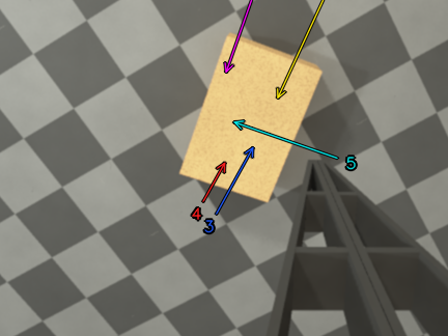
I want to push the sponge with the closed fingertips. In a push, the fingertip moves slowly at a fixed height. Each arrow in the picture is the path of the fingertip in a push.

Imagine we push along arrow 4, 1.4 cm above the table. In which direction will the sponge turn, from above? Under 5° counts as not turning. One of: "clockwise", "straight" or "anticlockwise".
straight
